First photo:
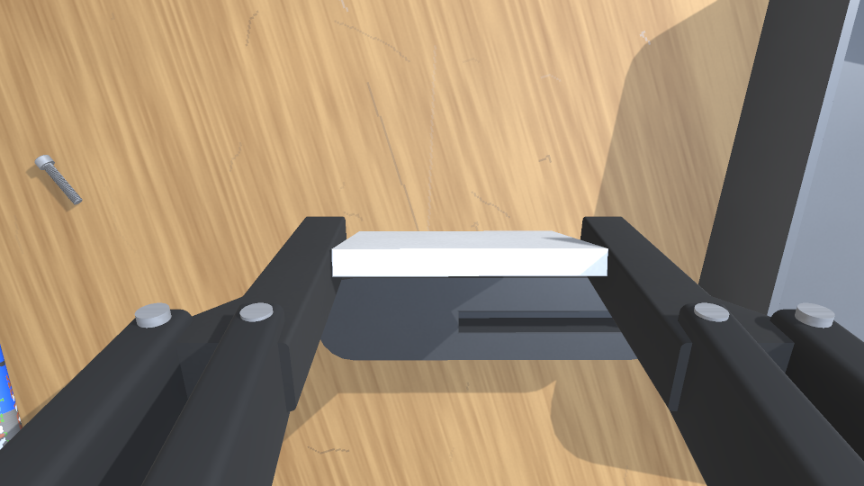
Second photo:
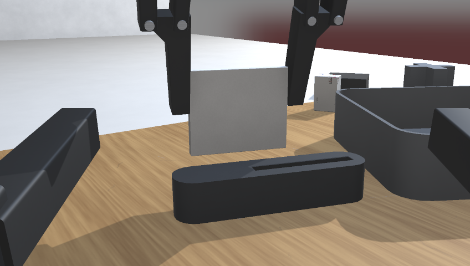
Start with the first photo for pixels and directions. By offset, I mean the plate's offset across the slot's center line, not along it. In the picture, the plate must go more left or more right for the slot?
More right
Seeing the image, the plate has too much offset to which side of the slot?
The left
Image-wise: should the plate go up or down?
Down
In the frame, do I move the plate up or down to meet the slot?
down
